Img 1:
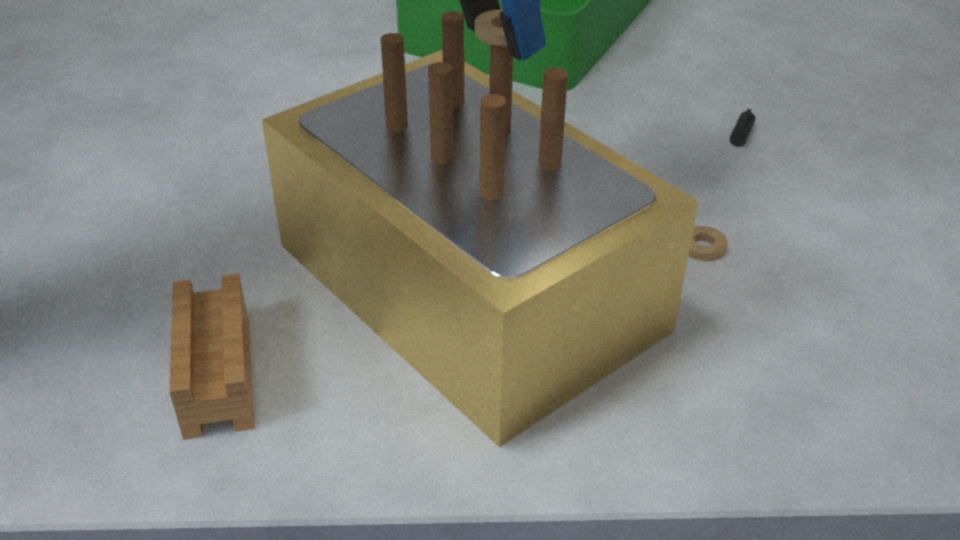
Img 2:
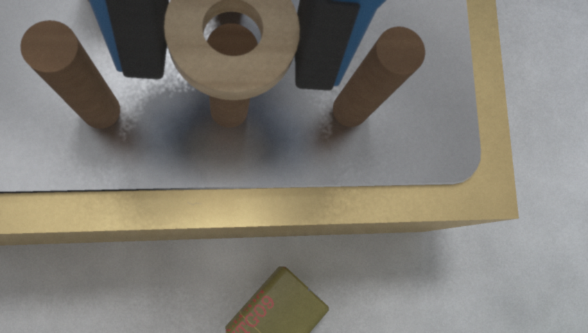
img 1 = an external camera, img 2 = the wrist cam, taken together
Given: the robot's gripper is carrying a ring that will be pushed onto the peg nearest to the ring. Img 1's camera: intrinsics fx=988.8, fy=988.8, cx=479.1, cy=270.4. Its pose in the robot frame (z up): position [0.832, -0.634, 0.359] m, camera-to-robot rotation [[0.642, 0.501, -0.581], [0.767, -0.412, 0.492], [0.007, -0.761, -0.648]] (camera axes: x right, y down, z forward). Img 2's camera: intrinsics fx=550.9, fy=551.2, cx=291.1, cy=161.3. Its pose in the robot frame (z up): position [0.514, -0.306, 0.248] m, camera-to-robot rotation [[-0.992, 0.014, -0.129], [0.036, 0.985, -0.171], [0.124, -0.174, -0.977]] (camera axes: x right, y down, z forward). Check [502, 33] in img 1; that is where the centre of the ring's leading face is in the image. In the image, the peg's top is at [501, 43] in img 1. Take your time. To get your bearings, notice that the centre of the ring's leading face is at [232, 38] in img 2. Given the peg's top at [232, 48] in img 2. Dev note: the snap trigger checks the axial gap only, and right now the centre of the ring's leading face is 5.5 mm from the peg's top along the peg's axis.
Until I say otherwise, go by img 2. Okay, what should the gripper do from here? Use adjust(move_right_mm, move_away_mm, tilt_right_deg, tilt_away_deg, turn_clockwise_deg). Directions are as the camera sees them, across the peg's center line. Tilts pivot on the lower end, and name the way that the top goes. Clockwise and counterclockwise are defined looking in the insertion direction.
adjust(0.1, 0.1, 0, 0, 0)
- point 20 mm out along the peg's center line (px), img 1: [502, 4]
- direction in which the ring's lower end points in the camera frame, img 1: [-0.01, 0.76, 0.65]
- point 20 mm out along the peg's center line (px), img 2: [234, 5]
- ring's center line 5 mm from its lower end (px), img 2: [232, 28]
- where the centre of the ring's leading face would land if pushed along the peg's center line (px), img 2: [231, 48]
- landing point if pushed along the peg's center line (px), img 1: [502, 43]

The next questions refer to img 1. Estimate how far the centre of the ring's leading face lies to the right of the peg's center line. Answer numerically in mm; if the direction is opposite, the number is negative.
0.1
